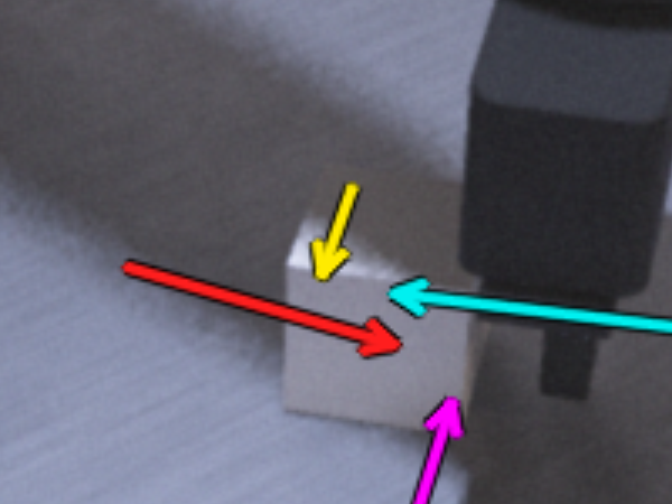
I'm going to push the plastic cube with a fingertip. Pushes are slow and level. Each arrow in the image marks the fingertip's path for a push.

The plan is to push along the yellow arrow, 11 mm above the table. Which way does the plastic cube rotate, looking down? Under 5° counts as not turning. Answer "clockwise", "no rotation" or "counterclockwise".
counterclockwise
